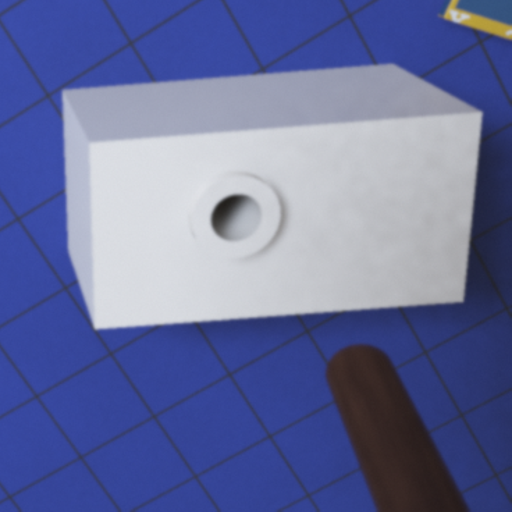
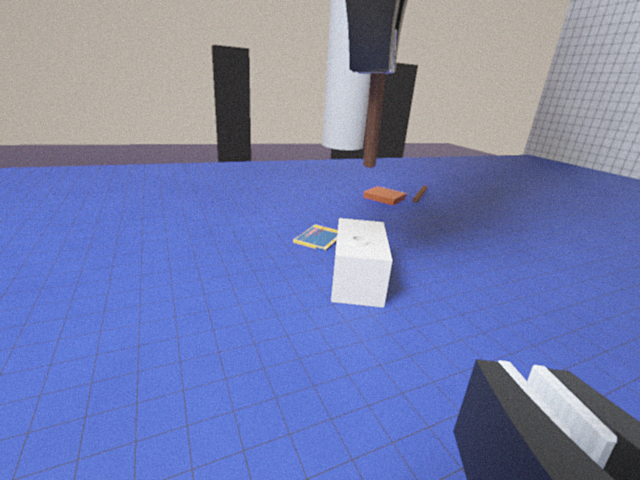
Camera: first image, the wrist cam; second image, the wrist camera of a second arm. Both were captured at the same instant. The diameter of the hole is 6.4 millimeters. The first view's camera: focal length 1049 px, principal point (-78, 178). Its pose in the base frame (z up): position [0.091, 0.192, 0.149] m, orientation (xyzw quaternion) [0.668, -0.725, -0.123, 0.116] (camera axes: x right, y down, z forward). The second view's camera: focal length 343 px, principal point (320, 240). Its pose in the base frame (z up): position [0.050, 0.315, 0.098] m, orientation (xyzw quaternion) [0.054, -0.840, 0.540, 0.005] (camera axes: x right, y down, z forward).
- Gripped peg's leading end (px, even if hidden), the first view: (358, 370)
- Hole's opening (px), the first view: (236, 217)
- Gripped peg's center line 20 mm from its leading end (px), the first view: (416, 497)
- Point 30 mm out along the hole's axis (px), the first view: (323, 330)
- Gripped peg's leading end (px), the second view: (369, 165)
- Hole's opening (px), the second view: (358, 238)
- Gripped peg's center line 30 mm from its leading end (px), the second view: (375, 96)
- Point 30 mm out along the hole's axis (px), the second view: (366, 180)
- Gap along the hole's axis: 37 mm
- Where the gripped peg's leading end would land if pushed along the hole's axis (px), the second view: (360, 237)
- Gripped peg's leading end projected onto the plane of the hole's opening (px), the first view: (242, 222)
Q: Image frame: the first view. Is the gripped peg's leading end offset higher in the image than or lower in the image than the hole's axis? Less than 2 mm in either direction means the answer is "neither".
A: neither
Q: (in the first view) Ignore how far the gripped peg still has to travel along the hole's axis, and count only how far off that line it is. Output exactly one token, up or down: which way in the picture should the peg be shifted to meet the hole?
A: up
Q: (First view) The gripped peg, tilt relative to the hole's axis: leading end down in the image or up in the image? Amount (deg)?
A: Down, 1.7°
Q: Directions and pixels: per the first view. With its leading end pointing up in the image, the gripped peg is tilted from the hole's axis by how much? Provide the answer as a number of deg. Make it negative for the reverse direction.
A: -1.7
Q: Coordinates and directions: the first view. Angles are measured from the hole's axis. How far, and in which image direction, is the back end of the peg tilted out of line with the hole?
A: 10.3° to the left
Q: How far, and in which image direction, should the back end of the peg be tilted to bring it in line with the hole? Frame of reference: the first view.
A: 10.3° to the right
